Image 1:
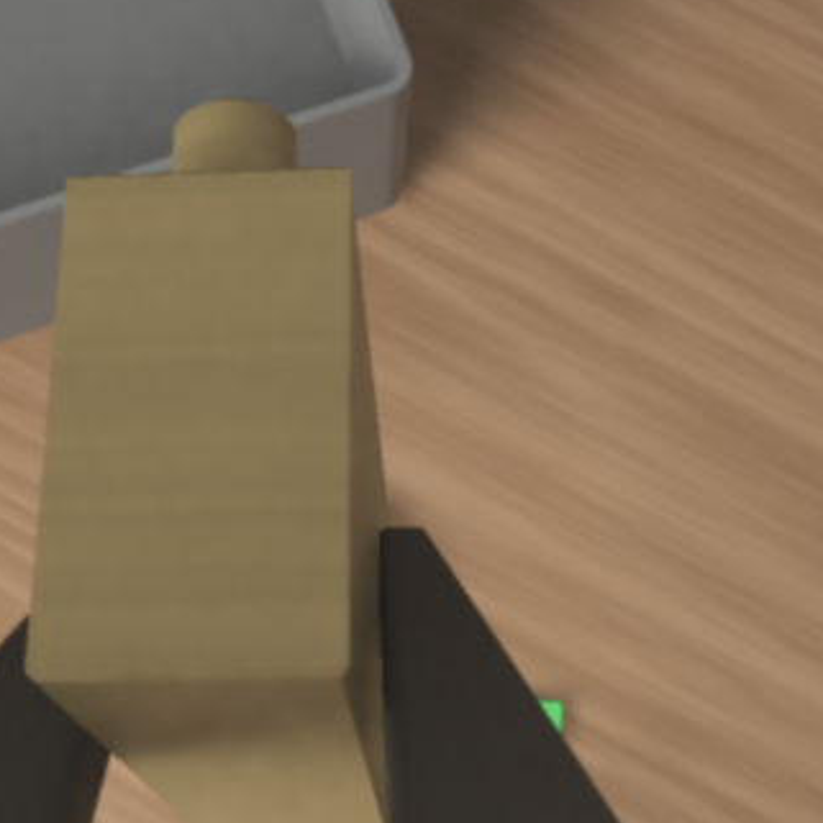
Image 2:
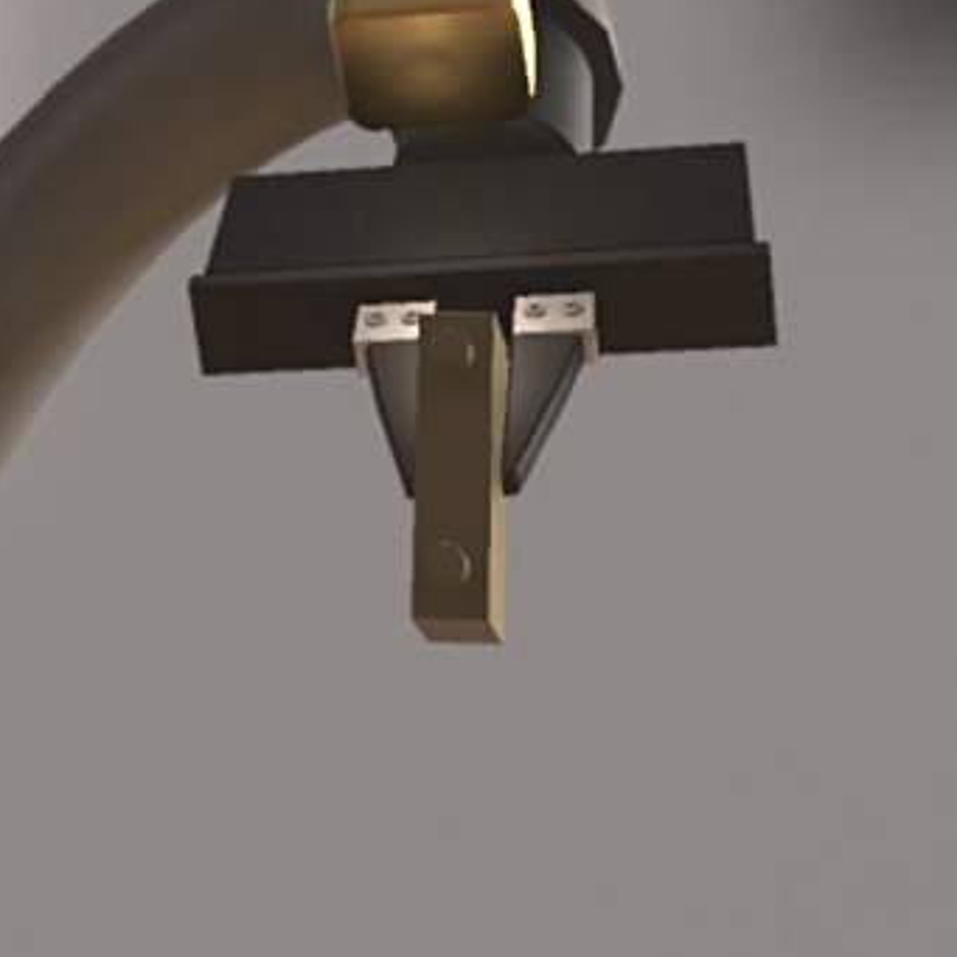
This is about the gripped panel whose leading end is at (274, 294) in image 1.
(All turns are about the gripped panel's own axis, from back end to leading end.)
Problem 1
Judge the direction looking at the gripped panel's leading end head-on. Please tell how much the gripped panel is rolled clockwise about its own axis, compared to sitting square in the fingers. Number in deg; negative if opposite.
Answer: 4

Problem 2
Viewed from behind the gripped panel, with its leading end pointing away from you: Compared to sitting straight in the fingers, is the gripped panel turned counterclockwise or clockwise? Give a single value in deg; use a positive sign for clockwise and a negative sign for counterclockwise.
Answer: -4

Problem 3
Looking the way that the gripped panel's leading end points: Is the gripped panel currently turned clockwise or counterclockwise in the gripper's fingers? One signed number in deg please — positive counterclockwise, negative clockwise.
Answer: 4
